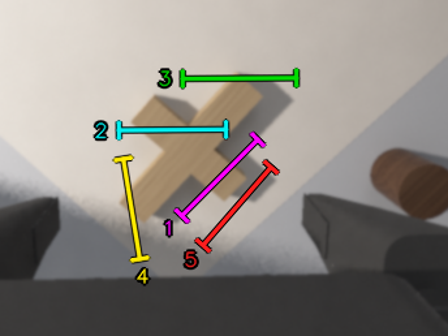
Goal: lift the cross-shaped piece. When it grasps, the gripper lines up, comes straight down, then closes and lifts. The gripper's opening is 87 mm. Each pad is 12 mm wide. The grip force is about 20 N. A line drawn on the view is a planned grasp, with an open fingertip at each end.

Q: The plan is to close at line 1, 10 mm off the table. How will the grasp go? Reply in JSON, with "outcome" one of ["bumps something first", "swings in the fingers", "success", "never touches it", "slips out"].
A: {"outcome": "success"}
